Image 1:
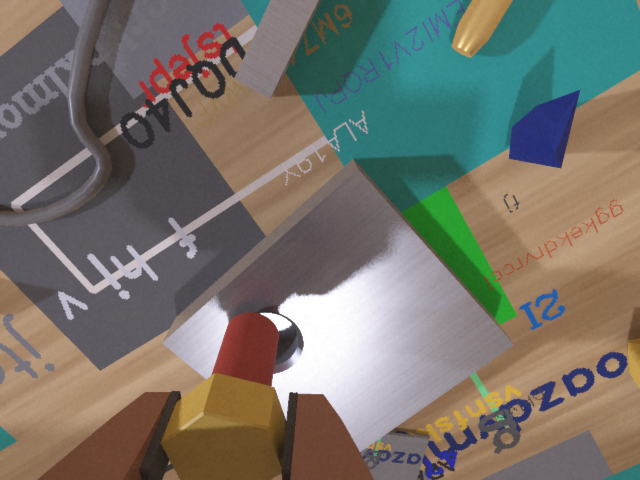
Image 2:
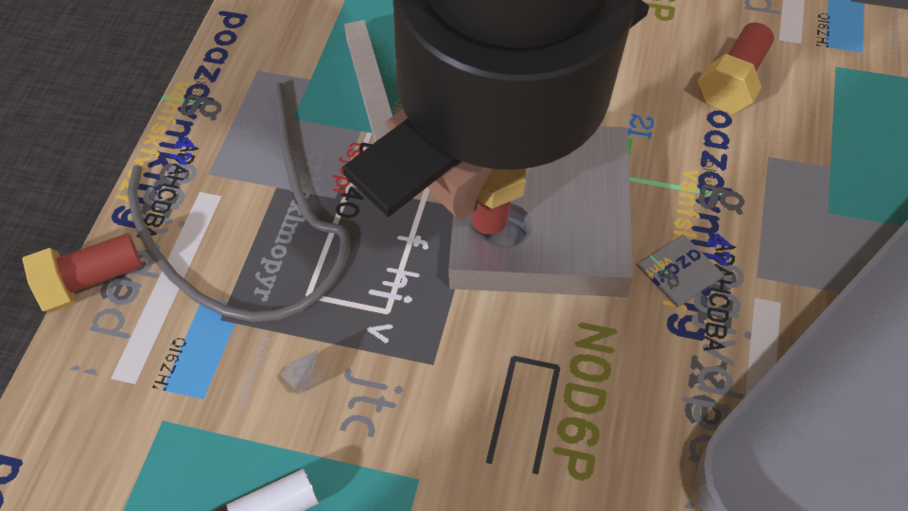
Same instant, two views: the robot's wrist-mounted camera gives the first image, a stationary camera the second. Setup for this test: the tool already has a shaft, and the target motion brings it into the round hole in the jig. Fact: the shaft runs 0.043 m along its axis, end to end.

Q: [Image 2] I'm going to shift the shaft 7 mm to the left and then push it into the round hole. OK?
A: No. That move goes the wrong way. Tilt the shaft's tail end 3.0° to the left and 4.9° away from the viewer, pivoting on its leading end. Shift the shaft 7 mm to the right. Then slide it straight in.

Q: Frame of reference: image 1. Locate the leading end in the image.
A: (252, 334)

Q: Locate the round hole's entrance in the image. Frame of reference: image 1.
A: (266, 343)

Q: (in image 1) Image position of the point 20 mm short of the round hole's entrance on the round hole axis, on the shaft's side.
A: (259, 384)

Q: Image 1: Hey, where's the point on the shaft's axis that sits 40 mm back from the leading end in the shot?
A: (226, 446)

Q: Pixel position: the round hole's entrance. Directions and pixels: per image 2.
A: (504, 224)

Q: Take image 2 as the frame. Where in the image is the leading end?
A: (489, 218)

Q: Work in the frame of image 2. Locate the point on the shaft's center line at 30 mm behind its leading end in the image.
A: (493, 180)

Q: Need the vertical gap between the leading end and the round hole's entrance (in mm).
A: 3 mm

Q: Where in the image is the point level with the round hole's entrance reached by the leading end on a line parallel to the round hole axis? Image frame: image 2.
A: (489, 222)

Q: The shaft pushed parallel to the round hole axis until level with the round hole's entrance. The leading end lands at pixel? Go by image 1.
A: (253, 328)
